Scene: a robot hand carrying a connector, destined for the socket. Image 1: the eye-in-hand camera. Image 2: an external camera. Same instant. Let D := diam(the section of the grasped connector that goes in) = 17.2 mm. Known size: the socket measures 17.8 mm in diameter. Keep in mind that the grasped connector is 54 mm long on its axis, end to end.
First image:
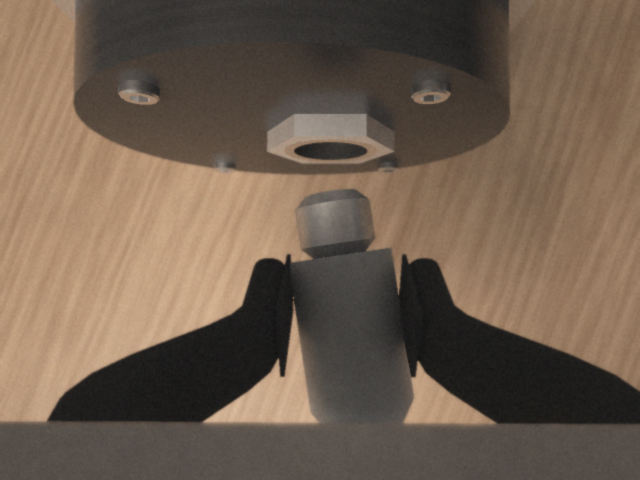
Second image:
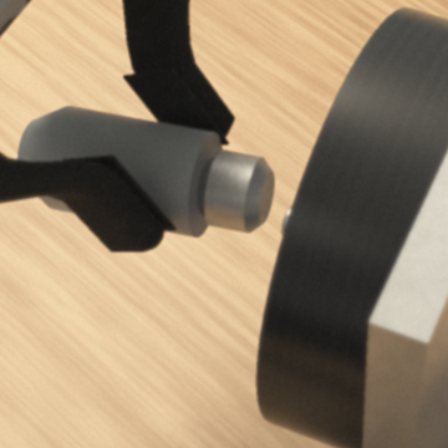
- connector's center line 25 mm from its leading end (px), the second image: (158, 176)
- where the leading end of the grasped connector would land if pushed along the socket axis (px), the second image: (314, 213)
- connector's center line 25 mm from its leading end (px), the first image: (346, 303)
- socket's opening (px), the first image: (330, 151)
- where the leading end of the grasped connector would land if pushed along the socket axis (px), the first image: (330, 145)
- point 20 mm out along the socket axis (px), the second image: (233, 201)
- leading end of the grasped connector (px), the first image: (330, 194)
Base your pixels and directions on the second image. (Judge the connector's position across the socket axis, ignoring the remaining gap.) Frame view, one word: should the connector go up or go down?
down
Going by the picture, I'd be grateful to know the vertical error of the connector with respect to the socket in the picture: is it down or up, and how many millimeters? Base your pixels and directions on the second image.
Up, 3 mm
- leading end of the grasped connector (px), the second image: (267, 197)
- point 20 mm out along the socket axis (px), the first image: (330, 234)
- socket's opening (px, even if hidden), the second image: (315, 229)
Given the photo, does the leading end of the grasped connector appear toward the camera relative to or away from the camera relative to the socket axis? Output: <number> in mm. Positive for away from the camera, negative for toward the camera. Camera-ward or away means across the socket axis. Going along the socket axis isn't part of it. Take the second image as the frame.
-5
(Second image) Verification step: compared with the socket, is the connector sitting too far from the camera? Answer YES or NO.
NO
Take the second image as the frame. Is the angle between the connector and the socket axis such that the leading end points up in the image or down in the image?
up
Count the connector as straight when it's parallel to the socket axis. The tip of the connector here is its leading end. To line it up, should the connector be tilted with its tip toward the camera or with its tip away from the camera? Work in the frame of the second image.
Tilt it 3.8° with its tip toward the camera.
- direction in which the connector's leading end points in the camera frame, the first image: [-0.15, -0.99, 0.02]
